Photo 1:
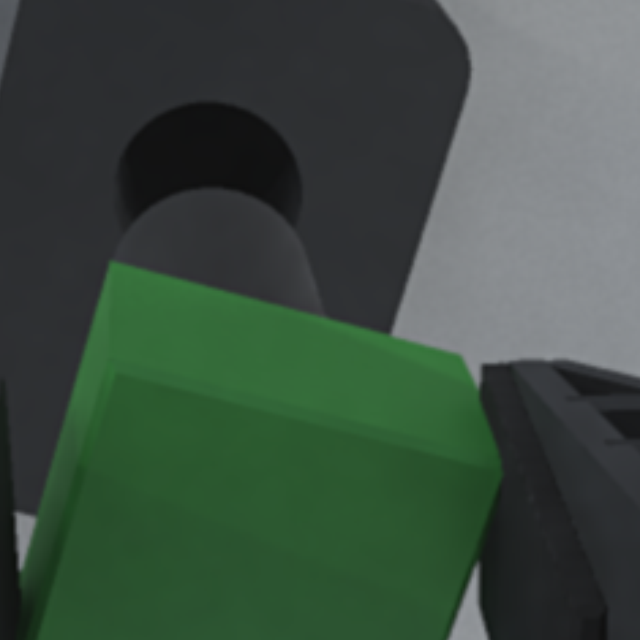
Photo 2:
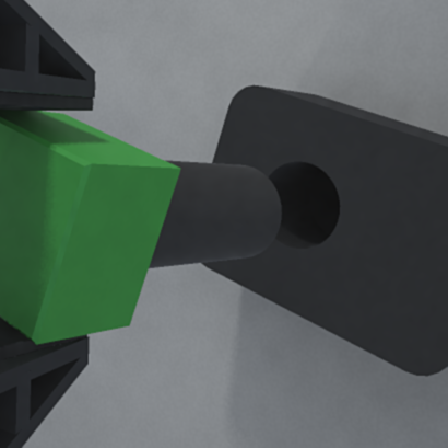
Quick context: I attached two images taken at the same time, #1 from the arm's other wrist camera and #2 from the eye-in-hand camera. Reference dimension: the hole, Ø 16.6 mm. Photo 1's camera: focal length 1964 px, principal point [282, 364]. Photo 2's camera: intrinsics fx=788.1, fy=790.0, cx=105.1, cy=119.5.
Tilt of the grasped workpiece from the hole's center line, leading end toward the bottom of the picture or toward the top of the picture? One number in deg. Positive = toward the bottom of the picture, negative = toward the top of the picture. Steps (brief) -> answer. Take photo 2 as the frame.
Leading end at [239, 211]
50 mm back along its center line: [23, 216]
If it were straight, that would be at [22, 229]
The difference has a component of 13.1 px toward the top of the picture
At about 8.52 px/mm, that's 13.1 / 8.52 = 1.5 mm
Its tail end leans asin(1.5 / 50) = 2° that way, so its leading end points toward the bottom of the picture
Answer: 2
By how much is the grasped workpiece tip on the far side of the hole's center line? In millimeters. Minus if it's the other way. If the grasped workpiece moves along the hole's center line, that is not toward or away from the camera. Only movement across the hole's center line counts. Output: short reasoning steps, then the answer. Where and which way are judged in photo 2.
Photo 2: leading end at [239, 211], hole at [298, 205]
Photo 1: leading end at [210, 285], hole at [207, 194]
Let g be the gap along the axis, d the offset away from photo 2's camera, and s the offset downward in photo 2
s ≈ 0.2 mm
In photo 2 it looks 9.6 mm out along the axis: 0.45 g + 0.89 d = 9.6
In photo 1 it looks 7.0 mm out along the axis: 0.25 g - 0.96 d + 0.15 s = 7.0
Solving: g = 23.6 mm, d = -1.1 mm
Answer: -1.1
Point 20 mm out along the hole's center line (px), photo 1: [210, 259]
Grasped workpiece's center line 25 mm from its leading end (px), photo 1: [226, 400]
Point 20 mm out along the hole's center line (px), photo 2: [245, 209]
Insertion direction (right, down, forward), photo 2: [0.64, 0.04, 0.76]
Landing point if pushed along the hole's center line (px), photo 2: [303, 205]
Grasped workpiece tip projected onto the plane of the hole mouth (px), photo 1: [207, 206]
